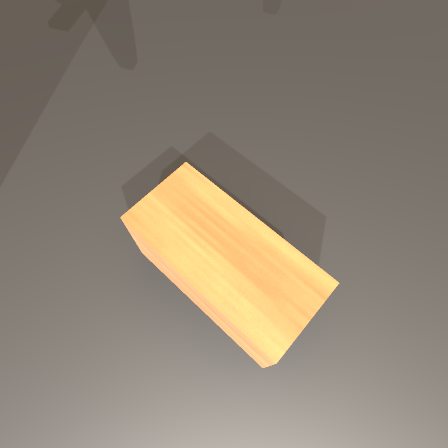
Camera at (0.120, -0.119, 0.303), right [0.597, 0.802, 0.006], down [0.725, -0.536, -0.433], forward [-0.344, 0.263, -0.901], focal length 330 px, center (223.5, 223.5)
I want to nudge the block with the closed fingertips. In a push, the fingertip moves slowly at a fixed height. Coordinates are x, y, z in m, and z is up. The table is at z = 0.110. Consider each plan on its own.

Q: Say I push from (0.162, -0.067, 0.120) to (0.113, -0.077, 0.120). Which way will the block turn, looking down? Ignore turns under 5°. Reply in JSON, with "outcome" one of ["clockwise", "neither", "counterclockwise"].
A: {"outcome": "neither"}

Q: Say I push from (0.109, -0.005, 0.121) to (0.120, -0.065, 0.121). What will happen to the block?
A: It slides, and turns clockwise by about 20° (seen from above).
